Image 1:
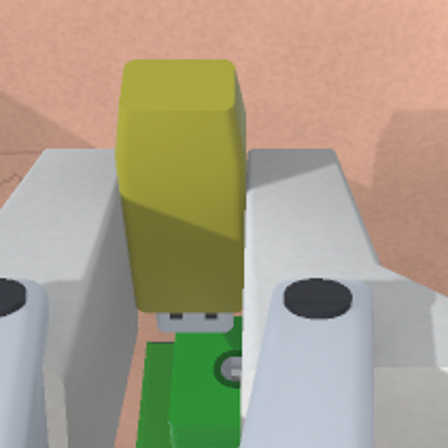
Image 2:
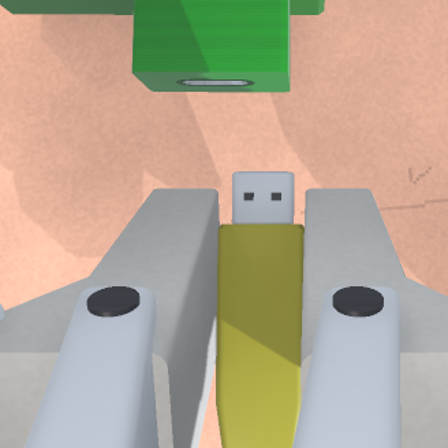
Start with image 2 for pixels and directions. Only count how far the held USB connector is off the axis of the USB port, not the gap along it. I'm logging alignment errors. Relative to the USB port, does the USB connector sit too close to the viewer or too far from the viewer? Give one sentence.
It sits too close to the viewer.
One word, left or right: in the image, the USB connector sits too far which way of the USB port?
right
